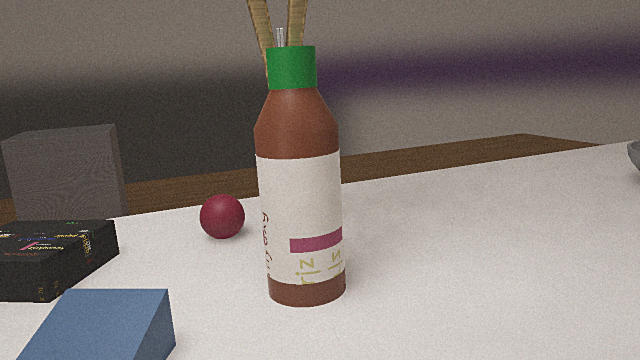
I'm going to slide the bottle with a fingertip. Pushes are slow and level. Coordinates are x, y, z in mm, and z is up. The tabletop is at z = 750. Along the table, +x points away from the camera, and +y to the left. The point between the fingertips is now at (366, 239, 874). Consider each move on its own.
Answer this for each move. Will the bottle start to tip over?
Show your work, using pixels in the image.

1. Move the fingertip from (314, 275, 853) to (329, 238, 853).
Center of mass: (300, 192)
Path: (214, 135) to (284, 128)
The push is 103 mm up, and the edge of the base is 25 mm past the center of mass.
Tipping takes table friction over about 0.2, and most tables have more.
Answer: Yes.

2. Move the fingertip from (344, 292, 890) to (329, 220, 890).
Center of mass: (300, 192)
Path: (191, 68) to (311, 61)
The push is 140 mm up, and the edge of the base is 25 mm past the center of mass.
Tipping takes table friction over about 0.2, and most tables have more.
Answer: Yes.
